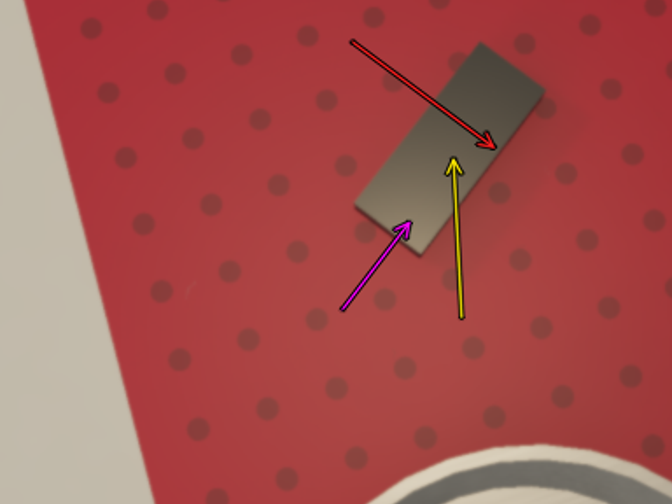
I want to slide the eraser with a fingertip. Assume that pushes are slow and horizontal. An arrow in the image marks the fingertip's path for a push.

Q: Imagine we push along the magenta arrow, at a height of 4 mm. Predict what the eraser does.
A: It slides along with almost no turn.
